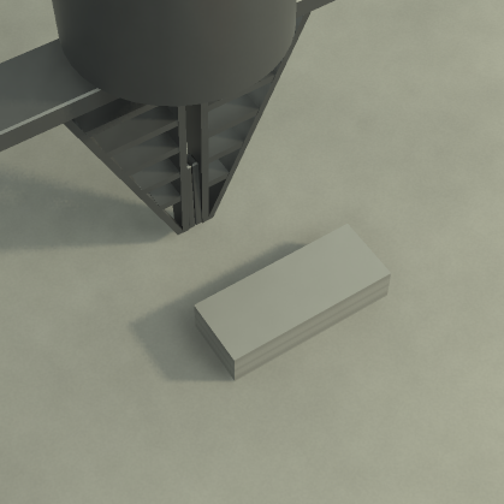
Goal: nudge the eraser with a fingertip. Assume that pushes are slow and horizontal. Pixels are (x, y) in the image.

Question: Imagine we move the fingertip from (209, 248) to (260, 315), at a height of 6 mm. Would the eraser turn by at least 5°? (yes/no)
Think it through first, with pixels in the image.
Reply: In the image, it goes mostly down.
The center of mass is at (292, 300).
The push's line passes left of the center of mass.
Pushing down, left of the center of mass, turns it counterclockwise.
Answer: yes
